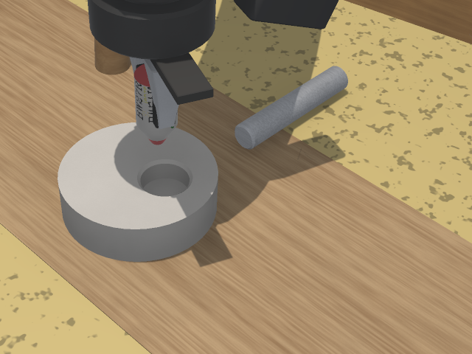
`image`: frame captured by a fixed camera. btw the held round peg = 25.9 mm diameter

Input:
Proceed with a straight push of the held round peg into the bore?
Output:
No. Move the held round peg 4.3 mm right and 19.7 mm towards the camera. Then slide it straight in.

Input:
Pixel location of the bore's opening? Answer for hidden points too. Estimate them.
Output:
(164, 177)

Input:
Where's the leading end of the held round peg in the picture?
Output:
(157, 140)

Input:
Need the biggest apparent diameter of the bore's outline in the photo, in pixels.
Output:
49 px

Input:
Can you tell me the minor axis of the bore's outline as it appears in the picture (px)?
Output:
33 px

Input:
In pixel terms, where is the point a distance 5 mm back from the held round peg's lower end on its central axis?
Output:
(157, 134)

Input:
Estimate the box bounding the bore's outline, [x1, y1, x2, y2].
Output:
[140, 161, 189, 194]

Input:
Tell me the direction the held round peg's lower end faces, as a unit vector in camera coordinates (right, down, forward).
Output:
[-0.05, 0.74, 0.67]

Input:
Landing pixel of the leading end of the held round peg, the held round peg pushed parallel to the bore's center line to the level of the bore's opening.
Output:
(157, 156)
